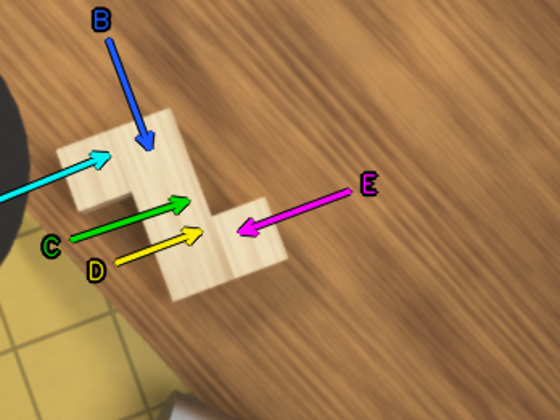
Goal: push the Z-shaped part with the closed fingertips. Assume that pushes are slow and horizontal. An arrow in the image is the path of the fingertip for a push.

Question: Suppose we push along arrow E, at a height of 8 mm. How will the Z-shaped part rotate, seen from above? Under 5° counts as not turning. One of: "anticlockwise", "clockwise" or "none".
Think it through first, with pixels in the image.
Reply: The push goes from (348, 191) to (241, 231).
In the image, it goes mostly left.
The center of mass is at (171, 205).
The push's line passes below the center of mass.
Pushing left, below the center of mass, turns it clockwise.
Answer: clockwise
